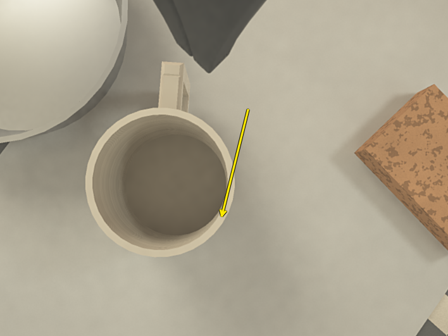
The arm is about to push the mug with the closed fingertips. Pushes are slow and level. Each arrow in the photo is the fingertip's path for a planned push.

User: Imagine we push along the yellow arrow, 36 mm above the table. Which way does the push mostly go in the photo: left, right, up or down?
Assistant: down

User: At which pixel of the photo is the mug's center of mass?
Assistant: [171, 173]

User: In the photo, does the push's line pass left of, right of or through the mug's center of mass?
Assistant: Right of it

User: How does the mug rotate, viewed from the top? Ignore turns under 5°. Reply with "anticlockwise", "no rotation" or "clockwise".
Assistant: clockwise
